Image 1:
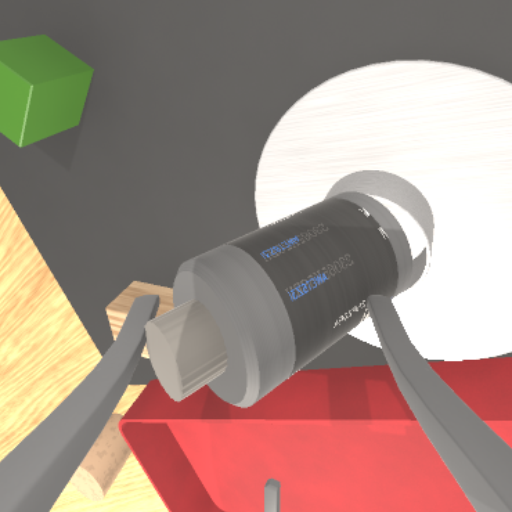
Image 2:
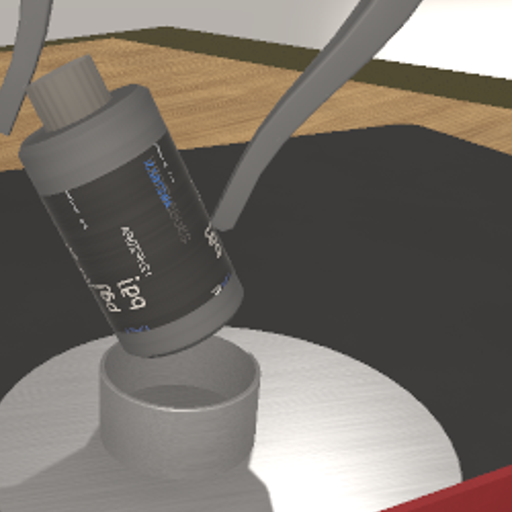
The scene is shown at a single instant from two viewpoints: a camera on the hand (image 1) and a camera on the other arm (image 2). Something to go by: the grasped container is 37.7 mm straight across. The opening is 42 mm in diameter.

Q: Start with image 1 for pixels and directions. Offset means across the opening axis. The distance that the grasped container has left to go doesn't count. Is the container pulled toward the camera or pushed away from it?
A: pulled
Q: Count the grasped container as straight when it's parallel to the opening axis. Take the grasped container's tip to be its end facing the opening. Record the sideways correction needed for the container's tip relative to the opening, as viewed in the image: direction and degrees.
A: Left, 27°
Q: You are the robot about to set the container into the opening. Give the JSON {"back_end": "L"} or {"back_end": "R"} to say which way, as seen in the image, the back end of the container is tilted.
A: {"back_end": "L"}
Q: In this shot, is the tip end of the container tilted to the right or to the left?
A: It's tilted to the right.
